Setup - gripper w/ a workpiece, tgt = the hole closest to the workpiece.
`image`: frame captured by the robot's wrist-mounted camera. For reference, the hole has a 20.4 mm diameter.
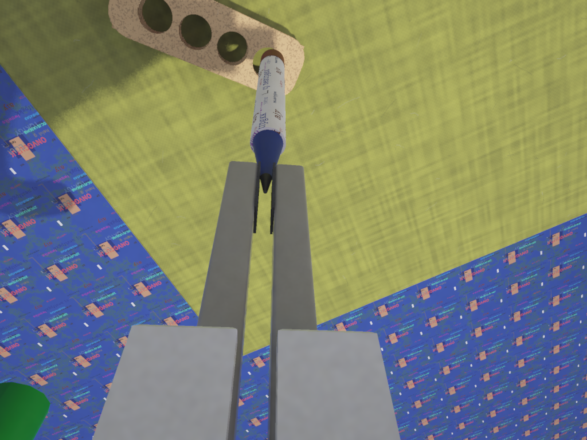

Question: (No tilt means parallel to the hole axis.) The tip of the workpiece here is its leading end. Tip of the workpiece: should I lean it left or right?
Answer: Left.
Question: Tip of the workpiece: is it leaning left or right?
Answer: Right.
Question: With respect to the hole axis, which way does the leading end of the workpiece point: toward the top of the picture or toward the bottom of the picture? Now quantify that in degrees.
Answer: up, 10°
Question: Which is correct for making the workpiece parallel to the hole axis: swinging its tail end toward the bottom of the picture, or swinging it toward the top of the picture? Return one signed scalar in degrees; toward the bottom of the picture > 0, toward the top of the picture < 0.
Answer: -10
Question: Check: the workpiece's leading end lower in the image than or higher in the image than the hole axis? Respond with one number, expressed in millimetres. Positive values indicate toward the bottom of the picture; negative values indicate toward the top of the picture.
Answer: -4.8
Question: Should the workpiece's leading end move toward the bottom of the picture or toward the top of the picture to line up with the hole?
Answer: down
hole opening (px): [267, 63]
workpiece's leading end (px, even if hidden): [272, 61]
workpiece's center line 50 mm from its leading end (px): [270, 93]
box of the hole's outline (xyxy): [252, 47, 282, 79]
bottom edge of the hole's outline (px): [268, 79]
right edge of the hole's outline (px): [282, 63]
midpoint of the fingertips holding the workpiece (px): [266, 175]
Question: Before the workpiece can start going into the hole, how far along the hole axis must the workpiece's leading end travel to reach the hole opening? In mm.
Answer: Hard to tell when looking along the axis: about 4 to 32 mm. A side view would help.
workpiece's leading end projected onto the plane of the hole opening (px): [268, 56]
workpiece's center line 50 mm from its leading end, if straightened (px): [284, 75]
